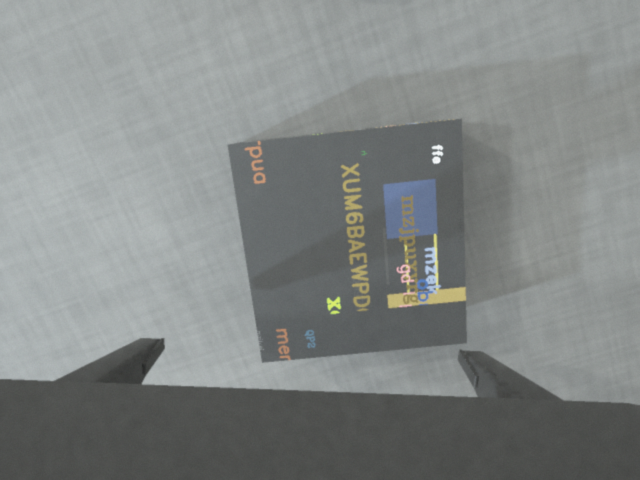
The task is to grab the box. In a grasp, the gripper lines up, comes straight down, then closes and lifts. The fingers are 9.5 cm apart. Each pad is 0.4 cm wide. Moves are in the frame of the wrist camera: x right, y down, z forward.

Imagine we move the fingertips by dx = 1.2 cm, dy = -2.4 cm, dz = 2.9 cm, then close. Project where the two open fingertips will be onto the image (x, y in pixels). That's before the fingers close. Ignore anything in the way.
(222, 265) and (464, 274)

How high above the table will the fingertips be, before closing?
1.0 cm

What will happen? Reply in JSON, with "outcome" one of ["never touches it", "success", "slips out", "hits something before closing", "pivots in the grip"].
{"outcome": "success"}
